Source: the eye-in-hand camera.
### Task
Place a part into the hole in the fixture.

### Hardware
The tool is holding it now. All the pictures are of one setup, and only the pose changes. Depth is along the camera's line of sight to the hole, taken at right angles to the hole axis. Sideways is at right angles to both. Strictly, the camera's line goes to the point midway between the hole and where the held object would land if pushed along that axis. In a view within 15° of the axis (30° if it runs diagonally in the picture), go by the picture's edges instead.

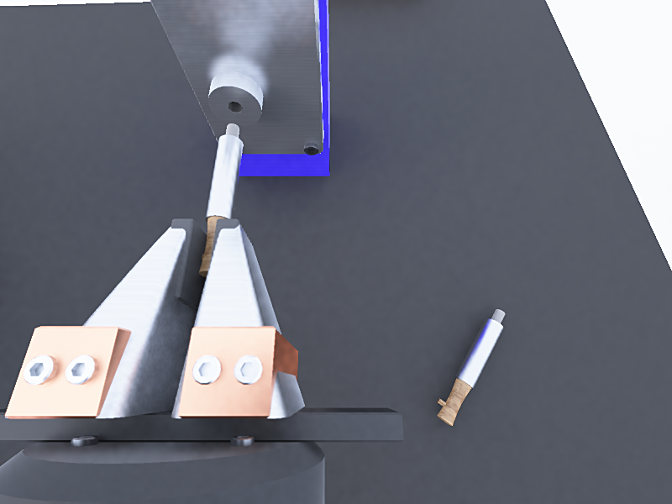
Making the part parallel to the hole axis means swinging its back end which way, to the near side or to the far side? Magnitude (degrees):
0°

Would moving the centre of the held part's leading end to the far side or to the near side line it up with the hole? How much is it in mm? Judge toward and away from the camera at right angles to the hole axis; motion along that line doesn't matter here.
Near side, 1.4 mm

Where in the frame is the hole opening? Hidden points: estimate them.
[235, 107]

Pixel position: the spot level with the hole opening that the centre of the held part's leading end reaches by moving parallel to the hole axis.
[235, 110]

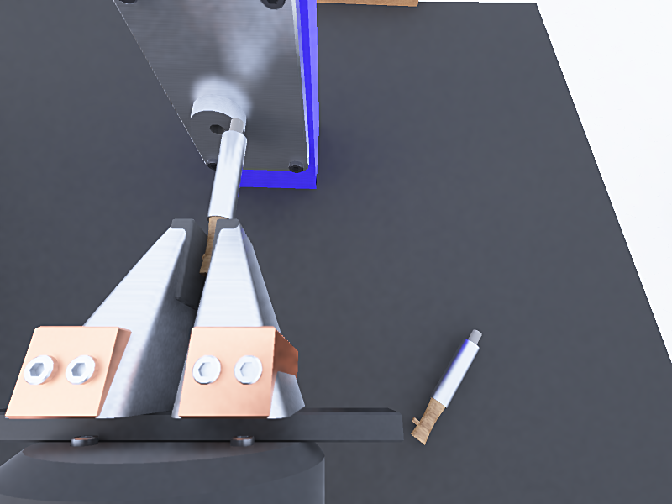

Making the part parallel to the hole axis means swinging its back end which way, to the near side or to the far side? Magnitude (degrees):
Near side, 3°

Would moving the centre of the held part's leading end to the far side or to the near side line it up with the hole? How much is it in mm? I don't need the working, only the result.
Far side, 7.4 mm

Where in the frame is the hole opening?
[217, 129]

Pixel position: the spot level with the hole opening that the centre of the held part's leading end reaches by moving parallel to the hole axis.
[237, 121]

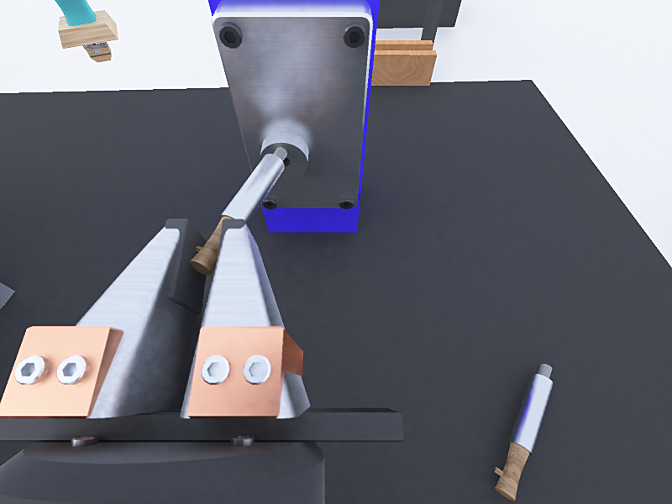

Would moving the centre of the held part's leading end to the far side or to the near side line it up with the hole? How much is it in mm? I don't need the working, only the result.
Far side, 5.8 mm

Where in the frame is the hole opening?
[284, 162]

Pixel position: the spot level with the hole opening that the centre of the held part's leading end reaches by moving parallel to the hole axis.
[282, 150]

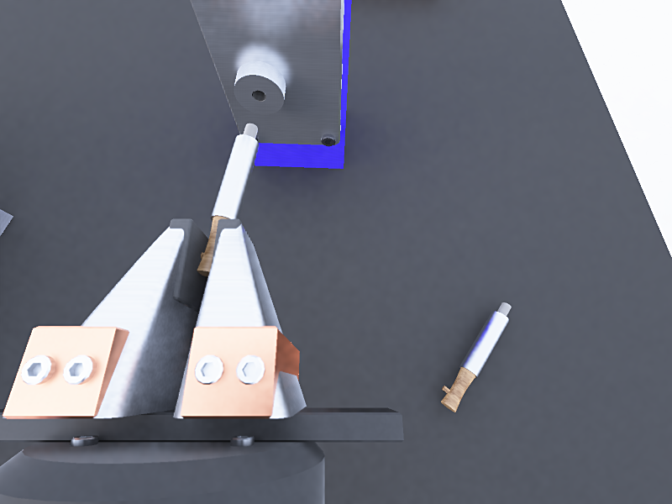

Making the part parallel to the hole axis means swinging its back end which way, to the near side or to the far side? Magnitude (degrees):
Near side, 2°

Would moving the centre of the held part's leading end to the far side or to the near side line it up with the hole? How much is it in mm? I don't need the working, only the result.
Far side, 1.6 mm

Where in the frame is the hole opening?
[259, 96]

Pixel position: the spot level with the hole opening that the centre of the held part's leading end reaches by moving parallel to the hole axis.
[258, 92]

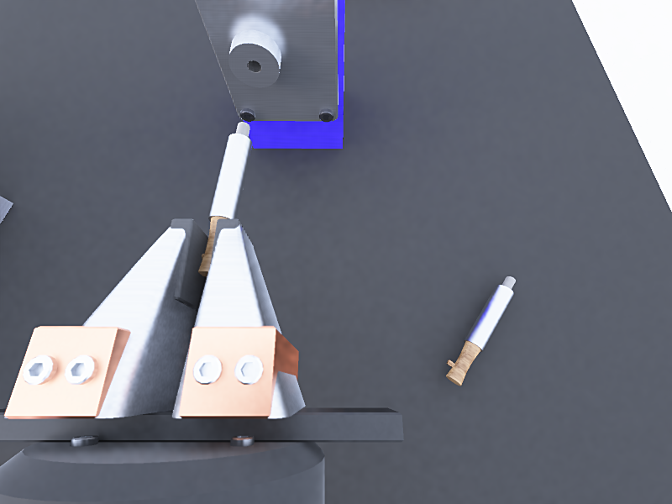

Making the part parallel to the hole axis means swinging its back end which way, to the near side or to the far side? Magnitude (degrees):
Near side, 2°

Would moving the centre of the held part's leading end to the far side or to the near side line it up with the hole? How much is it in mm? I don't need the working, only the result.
Near side, 3.7 mm

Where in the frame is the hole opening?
[254, 66]

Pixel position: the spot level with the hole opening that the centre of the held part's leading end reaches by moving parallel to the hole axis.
[252, 74]

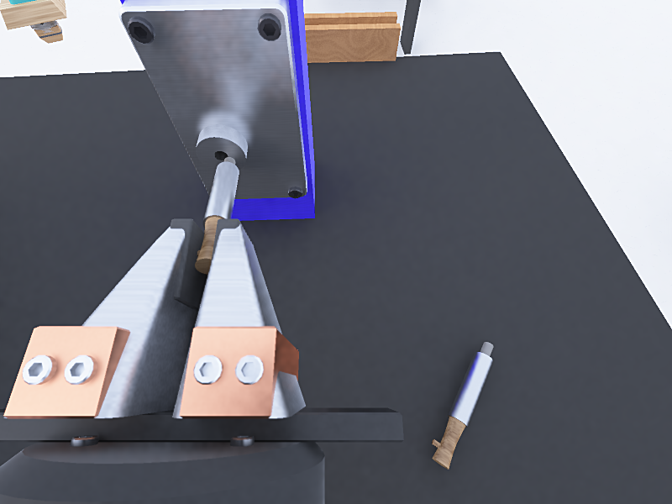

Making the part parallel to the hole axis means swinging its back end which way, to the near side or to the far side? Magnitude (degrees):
Far side, 14°

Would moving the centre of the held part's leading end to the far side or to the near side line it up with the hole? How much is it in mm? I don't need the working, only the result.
Near side, 1.1 mm

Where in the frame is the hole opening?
[221, 156]

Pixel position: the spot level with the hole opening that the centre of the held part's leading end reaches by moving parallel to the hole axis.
[230, 160]
